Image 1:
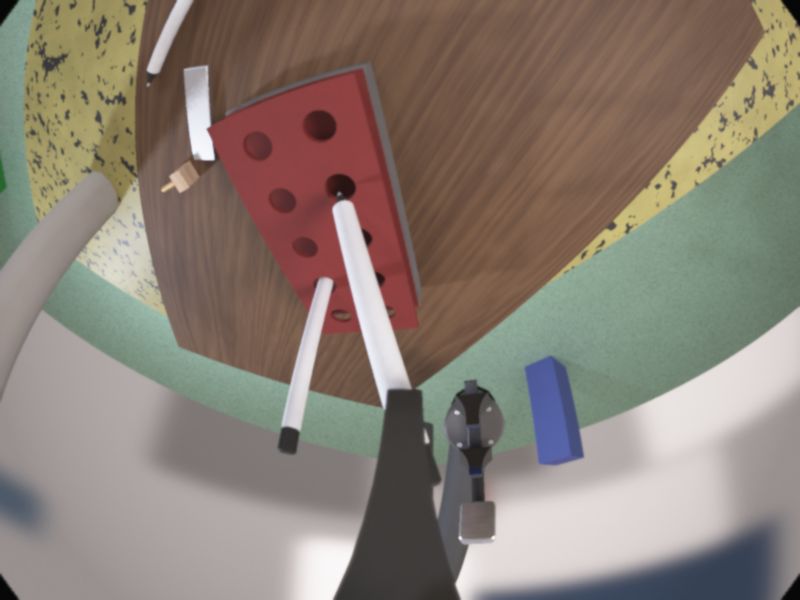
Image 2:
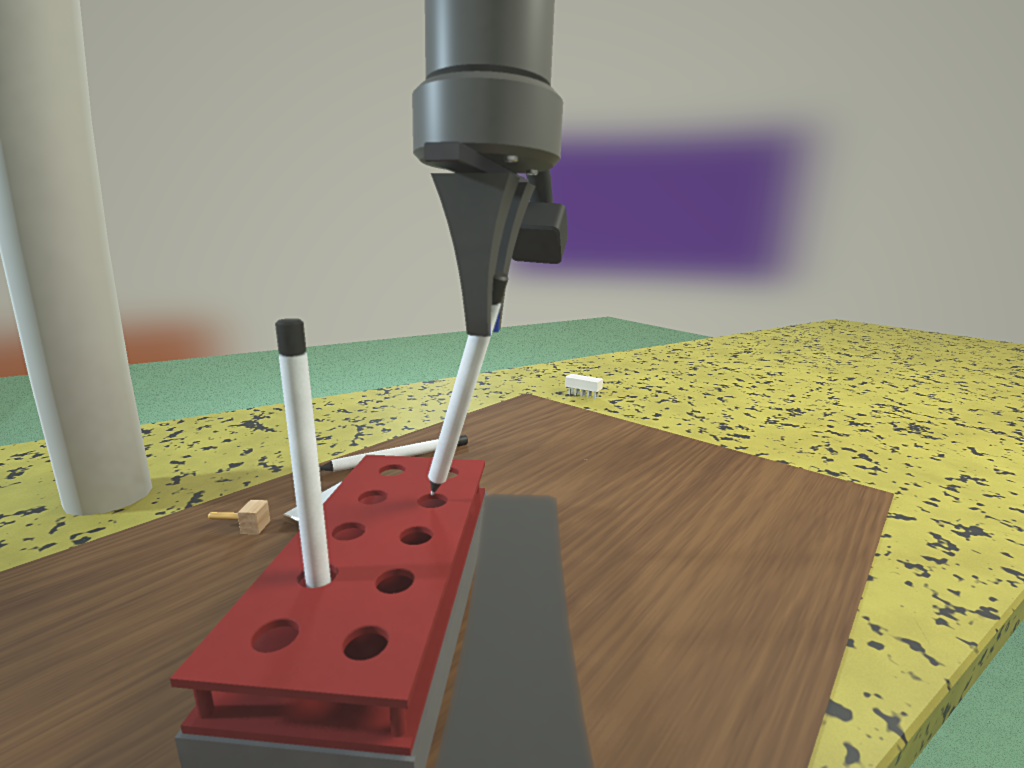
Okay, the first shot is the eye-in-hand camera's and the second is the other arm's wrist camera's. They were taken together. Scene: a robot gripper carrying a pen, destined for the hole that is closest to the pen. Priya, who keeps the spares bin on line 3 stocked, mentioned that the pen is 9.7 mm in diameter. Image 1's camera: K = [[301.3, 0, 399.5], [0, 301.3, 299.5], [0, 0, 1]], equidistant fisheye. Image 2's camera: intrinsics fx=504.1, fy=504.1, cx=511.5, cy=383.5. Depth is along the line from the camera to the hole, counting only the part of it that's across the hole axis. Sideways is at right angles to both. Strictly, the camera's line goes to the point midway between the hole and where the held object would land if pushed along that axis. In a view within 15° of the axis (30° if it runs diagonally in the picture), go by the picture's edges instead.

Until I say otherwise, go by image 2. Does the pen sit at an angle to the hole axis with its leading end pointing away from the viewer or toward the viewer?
away
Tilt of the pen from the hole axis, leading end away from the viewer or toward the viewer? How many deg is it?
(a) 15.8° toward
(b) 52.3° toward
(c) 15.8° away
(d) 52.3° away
c
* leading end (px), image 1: [339, 193]
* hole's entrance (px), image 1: [340, 188]
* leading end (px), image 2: [432, 494]
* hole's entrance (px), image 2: [432, 500]
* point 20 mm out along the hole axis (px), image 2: [431, 467]
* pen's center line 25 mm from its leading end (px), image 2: [442, 460]
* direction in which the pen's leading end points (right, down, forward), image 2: [-0.29, 0.83, 0.48]
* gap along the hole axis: 4 mm
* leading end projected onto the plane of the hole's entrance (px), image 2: [432, 500]
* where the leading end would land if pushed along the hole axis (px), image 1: [340, 189]
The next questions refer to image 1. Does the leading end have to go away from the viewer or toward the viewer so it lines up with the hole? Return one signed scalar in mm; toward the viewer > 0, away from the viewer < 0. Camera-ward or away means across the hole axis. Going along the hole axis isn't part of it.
1
